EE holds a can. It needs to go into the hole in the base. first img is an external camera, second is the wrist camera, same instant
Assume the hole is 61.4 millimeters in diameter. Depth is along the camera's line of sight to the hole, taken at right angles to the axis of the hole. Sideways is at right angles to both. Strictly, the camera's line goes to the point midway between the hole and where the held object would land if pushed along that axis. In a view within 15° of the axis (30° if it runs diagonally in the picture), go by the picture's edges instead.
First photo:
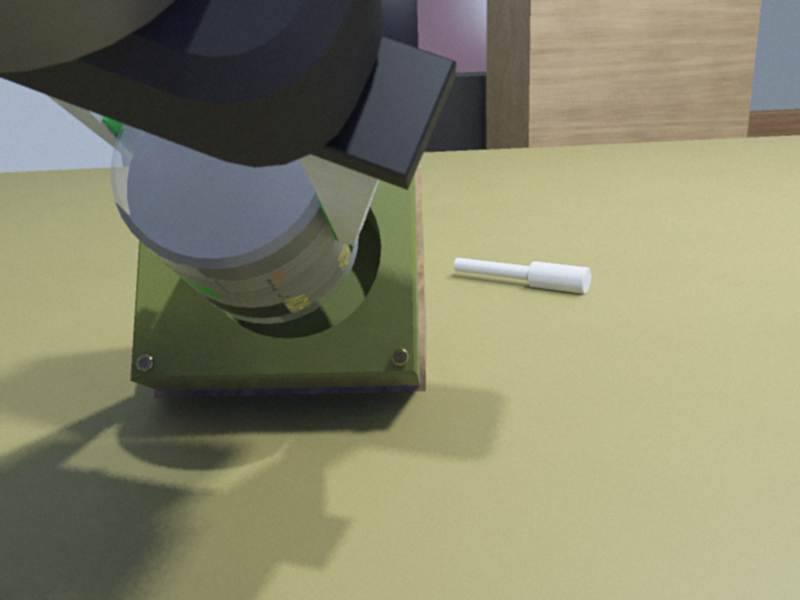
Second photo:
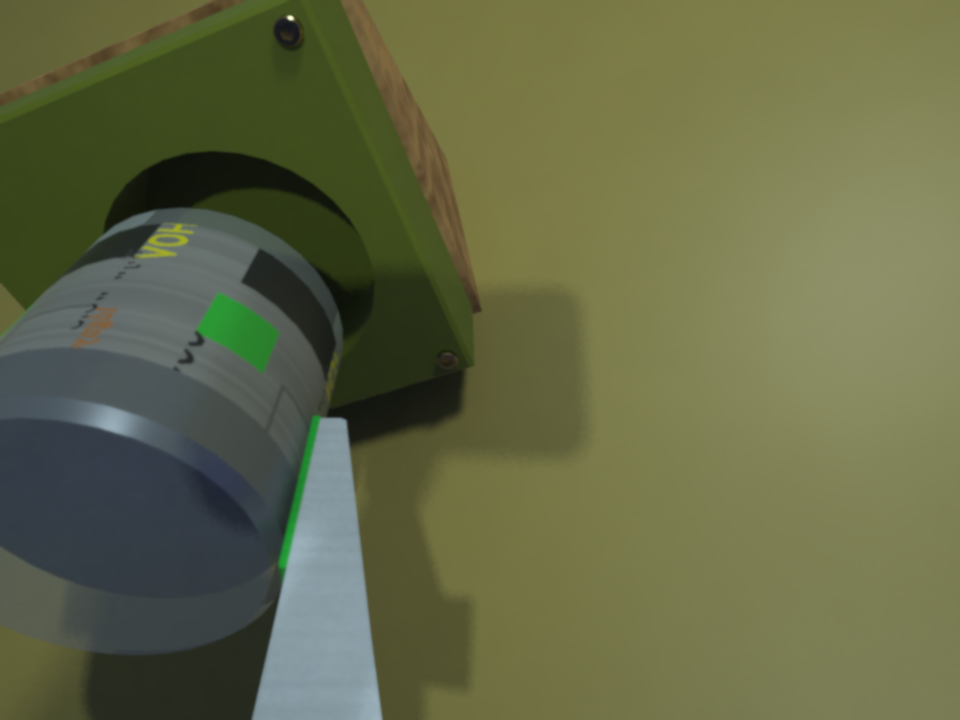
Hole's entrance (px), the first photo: (291, 249)
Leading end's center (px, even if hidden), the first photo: (272, 240)
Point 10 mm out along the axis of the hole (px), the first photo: (285, 240)
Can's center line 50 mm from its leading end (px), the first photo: (231, 177)
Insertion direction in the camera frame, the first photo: [0.04, 0.22, 0.97]
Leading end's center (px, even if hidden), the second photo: (216, 324)
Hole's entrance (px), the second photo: (241, 280)
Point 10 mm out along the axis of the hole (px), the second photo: (230, 303)
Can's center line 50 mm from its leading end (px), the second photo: (122, 493)
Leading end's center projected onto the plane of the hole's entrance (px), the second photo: (233, 289)
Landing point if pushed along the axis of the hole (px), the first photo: (281, 253)
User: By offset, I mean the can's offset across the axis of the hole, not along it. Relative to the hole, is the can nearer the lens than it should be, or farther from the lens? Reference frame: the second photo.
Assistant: Farther
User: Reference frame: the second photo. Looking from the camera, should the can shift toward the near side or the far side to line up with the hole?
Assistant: Near side
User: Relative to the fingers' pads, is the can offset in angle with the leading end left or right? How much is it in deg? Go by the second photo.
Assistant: Right, 1°
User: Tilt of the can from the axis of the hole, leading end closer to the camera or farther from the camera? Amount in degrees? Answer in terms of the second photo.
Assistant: Farther, 1°
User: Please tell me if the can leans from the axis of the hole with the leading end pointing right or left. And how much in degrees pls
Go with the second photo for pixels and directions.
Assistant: Right, 1°
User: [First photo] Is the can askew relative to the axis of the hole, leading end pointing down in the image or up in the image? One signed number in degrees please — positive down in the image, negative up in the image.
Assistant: 1
